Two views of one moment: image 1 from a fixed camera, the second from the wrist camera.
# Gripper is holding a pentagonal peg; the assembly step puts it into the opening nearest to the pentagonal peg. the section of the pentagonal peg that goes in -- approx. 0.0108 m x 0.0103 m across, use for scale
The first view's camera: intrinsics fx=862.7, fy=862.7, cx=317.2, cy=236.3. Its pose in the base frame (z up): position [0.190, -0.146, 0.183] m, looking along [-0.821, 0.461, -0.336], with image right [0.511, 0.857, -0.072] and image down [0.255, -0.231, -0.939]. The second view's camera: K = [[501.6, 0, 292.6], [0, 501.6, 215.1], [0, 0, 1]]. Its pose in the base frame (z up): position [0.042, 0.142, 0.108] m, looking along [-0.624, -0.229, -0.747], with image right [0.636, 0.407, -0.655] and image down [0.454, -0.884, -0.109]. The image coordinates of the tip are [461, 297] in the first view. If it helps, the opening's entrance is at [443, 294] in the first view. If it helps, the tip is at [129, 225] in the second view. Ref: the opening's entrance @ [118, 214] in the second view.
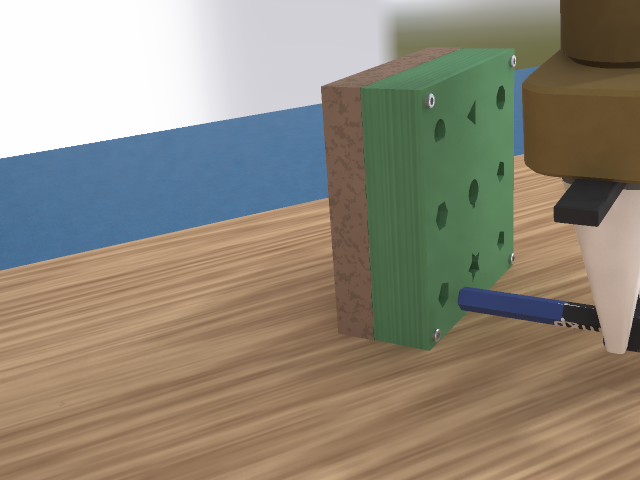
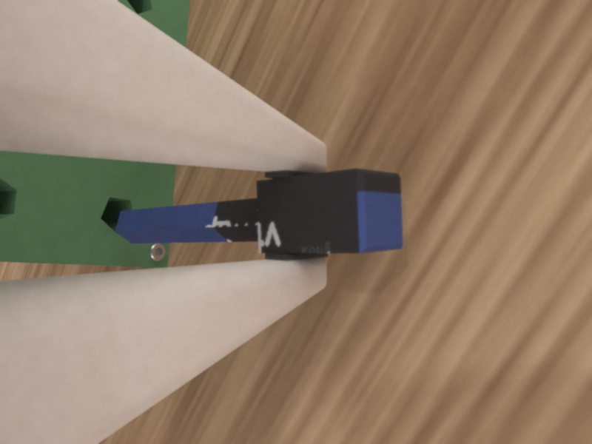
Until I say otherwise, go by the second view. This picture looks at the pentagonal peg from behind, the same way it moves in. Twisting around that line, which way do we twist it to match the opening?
Clockwise.

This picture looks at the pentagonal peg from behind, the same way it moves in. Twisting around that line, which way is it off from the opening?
Counterclockwise.

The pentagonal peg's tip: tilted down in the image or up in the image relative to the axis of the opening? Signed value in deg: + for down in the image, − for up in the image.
2

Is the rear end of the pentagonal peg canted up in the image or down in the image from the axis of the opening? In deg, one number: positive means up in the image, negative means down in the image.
2

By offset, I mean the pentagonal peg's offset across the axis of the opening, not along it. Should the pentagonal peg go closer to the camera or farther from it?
Farther

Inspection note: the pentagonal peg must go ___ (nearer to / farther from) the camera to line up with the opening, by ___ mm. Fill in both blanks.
Farther from, 2 mm

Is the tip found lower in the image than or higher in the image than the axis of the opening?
Lower

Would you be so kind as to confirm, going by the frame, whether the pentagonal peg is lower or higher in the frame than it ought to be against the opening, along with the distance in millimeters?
Lower, 4 mm
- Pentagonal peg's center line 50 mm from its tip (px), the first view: [573, 314]
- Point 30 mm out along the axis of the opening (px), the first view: [506, 304]
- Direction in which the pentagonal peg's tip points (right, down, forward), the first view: [-0.87, -0.11, 0.48]
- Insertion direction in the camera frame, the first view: [-0.85, -0.12, 0.51]
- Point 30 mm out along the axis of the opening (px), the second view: [172, 212]
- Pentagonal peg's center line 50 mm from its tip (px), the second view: [238, 219]
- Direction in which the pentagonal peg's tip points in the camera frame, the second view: [-0.76, 0.04, 0.65]
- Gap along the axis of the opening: 10 mm
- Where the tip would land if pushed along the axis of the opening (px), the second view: [113, 225]
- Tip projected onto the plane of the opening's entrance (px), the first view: [440, 294]
